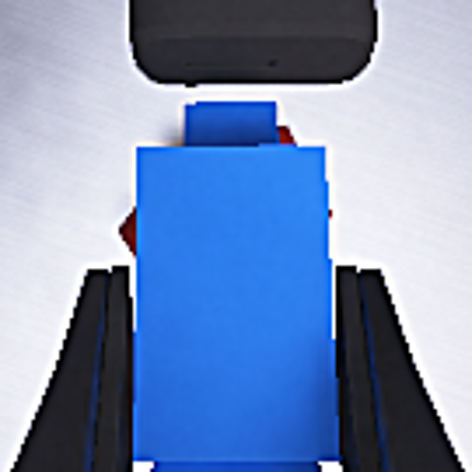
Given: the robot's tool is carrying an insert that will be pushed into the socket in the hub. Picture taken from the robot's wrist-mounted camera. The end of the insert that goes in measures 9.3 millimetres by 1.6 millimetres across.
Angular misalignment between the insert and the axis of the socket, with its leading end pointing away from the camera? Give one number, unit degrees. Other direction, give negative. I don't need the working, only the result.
0
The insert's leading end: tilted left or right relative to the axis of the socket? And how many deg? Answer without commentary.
0°
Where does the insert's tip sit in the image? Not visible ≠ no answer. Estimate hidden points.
[230, 103]
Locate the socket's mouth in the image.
[230, 65]
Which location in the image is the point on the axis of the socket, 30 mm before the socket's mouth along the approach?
[235, 393]
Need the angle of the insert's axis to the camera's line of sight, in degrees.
77
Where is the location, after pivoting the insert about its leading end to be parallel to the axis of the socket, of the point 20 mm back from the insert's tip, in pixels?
[234, 320]
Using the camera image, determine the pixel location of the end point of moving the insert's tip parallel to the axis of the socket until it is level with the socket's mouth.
[230, 65]
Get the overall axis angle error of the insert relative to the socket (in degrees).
0
